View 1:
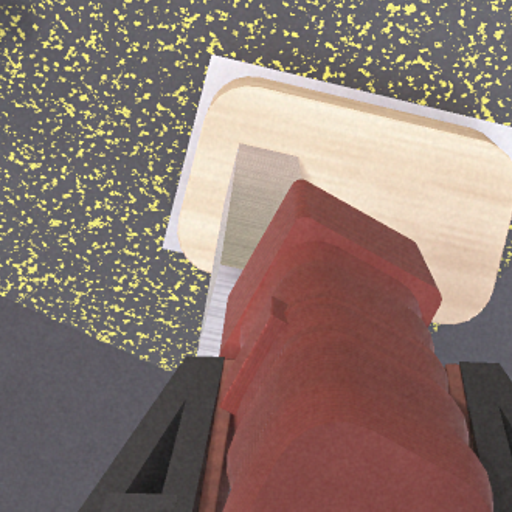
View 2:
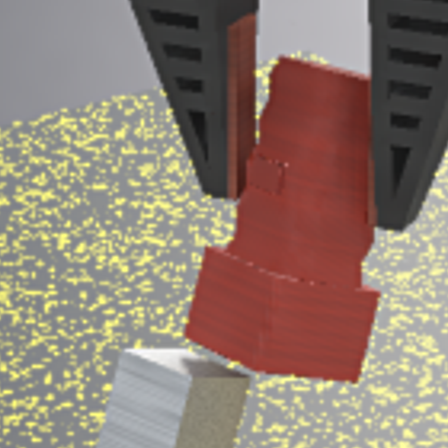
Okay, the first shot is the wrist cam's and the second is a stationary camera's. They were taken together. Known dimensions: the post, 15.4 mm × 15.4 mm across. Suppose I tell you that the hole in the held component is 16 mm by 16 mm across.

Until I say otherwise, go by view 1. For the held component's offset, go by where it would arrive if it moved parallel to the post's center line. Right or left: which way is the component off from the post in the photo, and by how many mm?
Right, 10.9 mm

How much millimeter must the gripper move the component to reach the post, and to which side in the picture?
10.9 mm to the left

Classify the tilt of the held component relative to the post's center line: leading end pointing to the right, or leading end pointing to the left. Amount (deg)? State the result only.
Right, 1°

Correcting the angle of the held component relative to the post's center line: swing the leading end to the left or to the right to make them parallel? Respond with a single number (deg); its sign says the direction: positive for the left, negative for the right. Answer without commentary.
1

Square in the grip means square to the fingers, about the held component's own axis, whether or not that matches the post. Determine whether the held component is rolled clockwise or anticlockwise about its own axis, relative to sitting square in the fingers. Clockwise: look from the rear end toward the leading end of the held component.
Clockwise

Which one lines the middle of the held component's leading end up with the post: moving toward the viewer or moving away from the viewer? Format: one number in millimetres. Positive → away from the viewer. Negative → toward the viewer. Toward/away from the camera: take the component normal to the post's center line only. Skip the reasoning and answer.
8.2

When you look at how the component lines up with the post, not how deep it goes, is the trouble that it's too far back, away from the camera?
No

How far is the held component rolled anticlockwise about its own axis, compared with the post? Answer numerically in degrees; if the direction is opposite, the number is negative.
-16

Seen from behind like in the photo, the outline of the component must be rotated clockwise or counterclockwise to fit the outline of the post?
counterclockwise
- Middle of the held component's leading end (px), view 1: (323, 273)
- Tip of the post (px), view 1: (255, 322)
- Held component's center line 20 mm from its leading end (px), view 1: (334, 347)
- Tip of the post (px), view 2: (187, 362)
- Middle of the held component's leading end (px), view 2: (270, 360)
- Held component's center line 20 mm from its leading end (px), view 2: (299, 243)
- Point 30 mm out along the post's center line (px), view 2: (233, 185)
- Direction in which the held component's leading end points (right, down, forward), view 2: [-0.25, 0.97, 0.01]
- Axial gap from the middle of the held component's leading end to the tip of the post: 2.9 mm
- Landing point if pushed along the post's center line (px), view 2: (265, 377)
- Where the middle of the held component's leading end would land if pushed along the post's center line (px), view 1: (322, 265)

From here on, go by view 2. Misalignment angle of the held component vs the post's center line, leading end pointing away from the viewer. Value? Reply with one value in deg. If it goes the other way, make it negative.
-1
